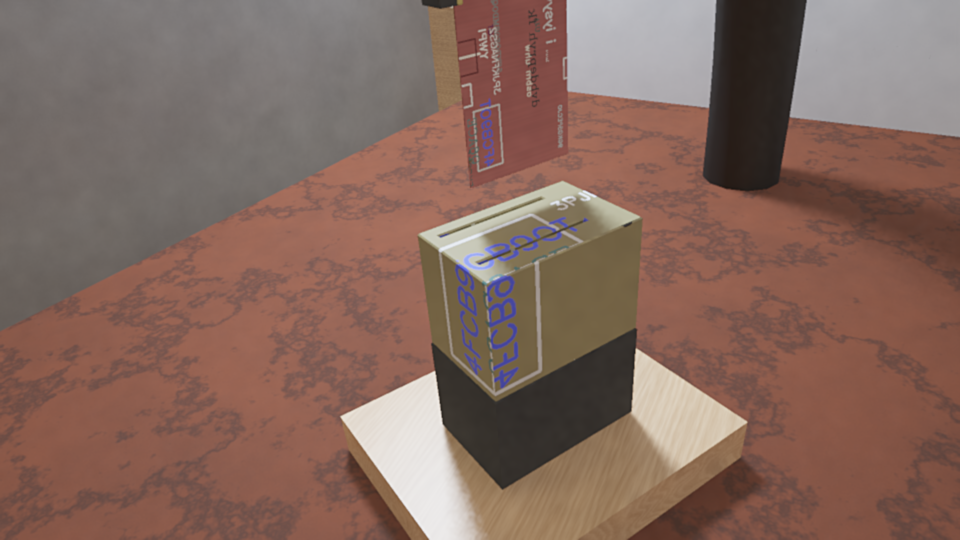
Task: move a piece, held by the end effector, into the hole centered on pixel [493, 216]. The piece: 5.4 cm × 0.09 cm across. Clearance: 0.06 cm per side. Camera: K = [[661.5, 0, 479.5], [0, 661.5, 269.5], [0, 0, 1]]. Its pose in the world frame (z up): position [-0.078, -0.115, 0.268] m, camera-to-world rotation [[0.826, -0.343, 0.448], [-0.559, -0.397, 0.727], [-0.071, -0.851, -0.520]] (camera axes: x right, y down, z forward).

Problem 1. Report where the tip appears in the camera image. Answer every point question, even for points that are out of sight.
x=521, y=170

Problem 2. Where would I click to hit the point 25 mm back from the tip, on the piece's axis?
x=518, y=115

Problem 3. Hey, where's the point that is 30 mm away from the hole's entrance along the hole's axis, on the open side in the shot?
x=489, y=151

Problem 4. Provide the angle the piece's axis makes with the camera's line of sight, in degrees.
67

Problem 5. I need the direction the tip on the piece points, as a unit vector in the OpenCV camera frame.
[0.08, 0.85, 0.52]

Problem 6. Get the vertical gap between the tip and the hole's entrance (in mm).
15.3

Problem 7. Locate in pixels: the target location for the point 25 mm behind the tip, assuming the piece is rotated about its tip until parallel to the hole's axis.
x=518, y=115

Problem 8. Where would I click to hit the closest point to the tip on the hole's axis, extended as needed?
x=491, y=183

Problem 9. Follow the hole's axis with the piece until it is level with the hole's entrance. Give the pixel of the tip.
x=522, y=201

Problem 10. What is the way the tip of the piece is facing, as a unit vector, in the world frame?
[0.01, 0.00, -1.00]

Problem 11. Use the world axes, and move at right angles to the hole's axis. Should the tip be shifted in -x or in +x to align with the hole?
-x

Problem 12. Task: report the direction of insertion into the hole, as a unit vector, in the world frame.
[0.00, 0.00, -1.00]

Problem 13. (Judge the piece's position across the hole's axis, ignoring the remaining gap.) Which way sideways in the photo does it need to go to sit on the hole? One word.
left

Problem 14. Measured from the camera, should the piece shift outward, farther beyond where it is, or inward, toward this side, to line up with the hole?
Inward

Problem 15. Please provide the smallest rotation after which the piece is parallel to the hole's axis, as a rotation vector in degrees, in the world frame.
[0, 0, 0]
